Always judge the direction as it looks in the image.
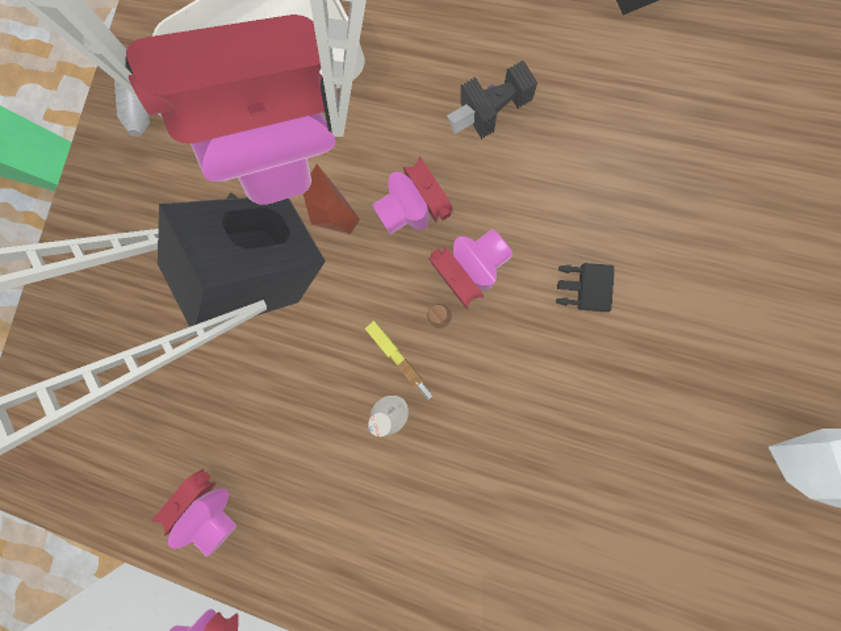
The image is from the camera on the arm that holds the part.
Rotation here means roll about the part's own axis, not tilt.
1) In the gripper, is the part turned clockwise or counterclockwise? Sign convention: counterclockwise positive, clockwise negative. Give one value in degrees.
26
